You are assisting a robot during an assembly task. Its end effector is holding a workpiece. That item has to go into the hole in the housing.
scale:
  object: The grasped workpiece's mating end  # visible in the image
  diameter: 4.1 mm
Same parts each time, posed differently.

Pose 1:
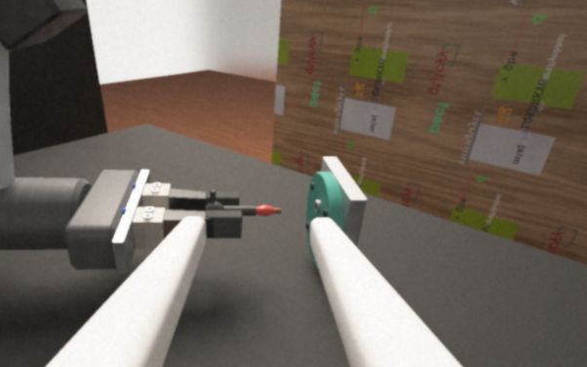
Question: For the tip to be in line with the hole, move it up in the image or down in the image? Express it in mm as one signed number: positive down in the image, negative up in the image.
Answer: -3.0
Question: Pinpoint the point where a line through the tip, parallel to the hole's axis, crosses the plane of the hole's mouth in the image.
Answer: [315, 210]
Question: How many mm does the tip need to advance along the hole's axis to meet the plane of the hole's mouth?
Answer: 24.0 mm

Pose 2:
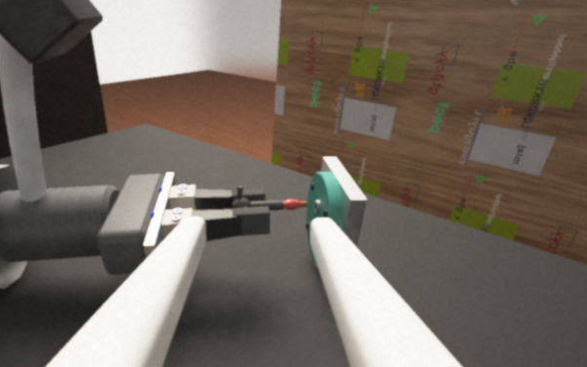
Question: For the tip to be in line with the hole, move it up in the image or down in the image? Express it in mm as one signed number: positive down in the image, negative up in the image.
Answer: +1.6
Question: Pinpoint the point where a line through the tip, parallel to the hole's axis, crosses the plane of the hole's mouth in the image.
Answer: [316, 204]
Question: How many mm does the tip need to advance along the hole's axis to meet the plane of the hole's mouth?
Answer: 6.3 mm

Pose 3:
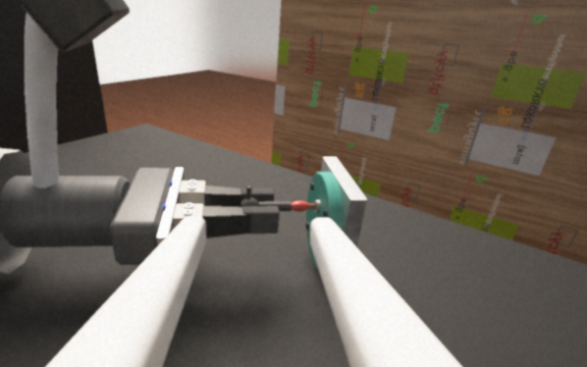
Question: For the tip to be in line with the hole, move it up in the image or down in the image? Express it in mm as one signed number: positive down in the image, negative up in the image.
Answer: 0.0
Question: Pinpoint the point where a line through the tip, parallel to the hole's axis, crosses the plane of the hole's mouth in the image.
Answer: [315, 206]
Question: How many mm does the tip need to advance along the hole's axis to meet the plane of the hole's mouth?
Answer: 0.1 mm

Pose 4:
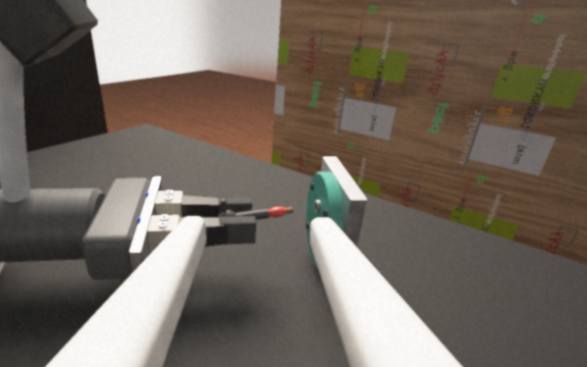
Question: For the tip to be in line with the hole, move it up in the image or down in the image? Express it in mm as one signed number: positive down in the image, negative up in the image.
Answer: -2.5
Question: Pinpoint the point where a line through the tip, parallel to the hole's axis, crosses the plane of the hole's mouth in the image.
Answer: [315, 210]
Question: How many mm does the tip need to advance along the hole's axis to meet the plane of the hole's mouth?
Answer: 15.7 mm

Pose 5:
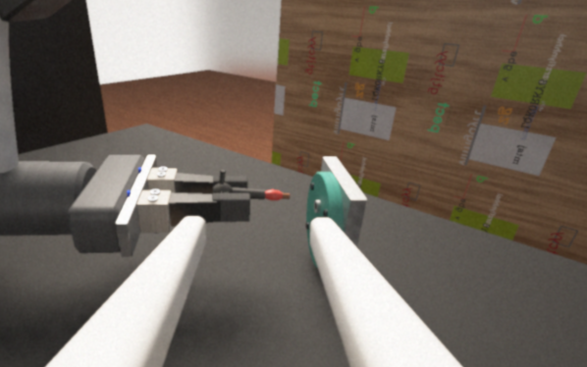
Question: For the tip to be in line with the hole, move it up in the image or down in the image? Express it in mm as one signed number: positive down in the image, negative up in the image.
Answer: +6.8
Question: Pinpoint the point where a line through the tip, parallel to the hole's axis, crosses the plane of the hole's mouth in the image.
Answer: [317, 196]
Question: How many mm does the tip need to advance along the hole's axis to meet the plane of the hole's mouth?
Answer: 19.0 mm

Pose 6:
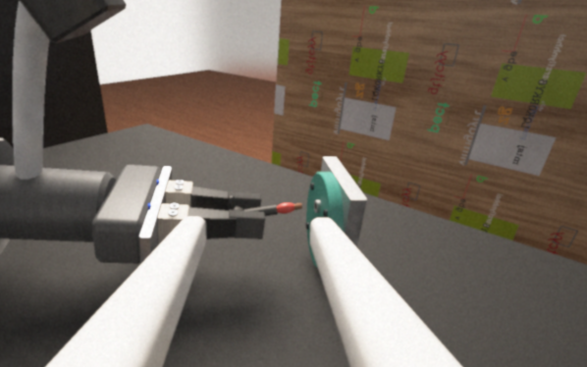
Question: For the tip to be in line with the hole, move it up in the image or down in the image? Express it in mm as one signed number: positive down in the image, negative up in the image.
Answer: +0.3
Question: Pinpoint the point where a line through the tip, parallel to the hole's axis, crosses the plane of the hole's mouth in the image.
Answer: [316, 206]
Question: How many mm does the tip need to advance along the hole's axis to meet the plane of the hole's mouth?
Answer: 10.1 mm

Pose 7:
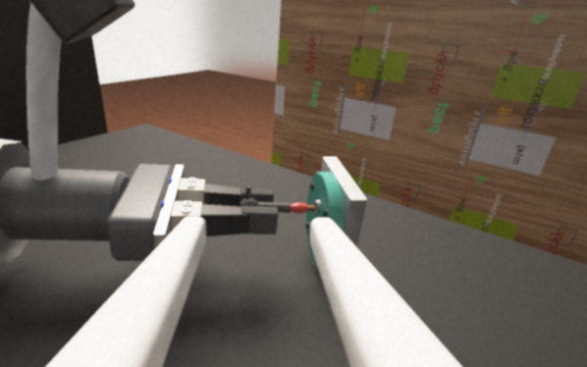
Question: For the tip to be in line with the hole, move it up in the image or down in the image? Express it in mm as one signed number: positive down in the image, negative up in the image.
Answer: -1.6
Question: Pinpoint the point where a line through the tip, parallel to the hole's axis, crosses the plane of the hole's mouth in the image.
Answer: [316, 208]
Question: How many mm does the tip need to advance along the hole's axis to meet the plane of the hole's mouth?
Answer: 0.9 mm

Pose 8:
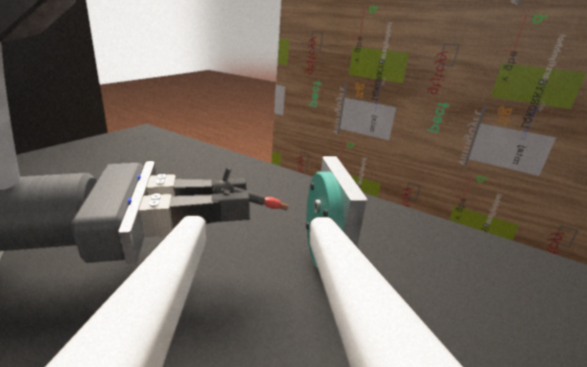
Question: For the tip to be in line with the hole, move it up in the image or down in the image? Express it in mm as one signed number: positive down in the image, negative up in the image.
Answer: -0.9
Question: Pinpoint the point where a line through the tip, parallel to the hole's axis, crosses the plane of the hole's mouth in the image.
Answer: [316, 207]
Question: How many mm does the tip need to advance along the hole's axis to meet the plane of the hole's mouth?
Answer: 20.1 mm
